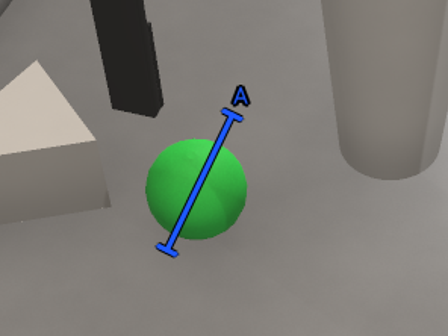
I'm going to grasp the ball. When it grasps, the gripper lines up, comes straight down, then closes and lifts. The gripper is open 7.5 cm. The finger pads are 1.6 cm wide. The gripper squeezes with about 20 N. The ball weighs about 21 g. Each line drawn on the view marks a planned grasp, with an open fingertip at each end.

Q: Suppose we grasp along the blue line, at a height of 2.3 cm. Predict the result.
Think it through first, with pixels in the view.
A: Open fingertips: (167, 250) and (232, 114)
Way in: clear.
The fingers overlap it by 1.8 cm from their tips.
Width at the pads: 3.9 cm
Once gripped, the pads press on it about 10° from head-on.
Weight: about 21 g
Center of mass: (196, 189), 0.1 cm horizontally from the middle of where it's gripped
The pads can hold that.
Answer: It's held firmly, and lifts cleanly.
